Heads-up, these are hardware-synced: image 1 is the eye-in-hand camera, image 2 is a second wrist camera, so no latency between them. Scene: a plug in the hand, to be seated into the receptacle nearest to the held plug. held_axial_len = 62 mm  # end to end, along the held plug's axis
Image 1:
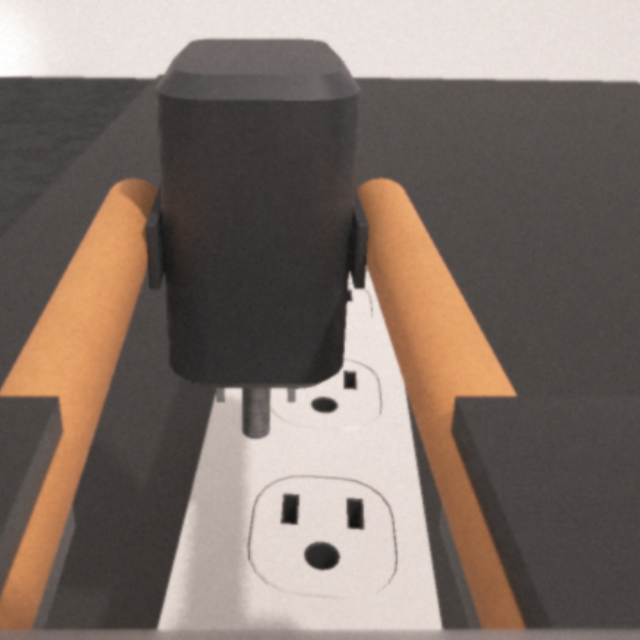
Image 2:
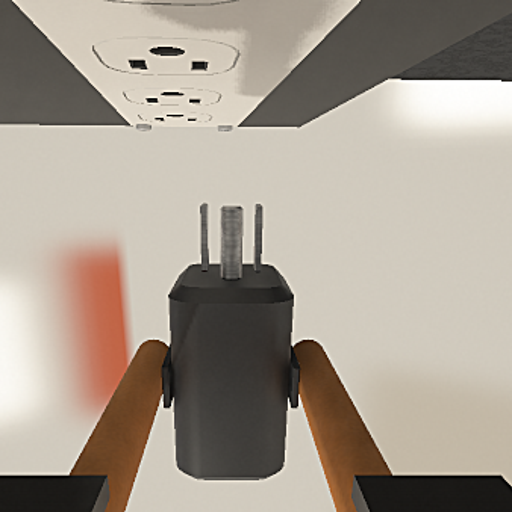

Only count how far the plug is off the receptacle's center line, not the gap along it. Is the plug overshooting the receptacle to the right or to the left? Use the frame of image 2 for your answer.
right
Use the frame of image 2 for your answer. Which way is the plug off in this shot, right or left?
It's off to the right.
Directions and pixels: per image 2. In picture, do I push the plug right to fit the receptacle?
No
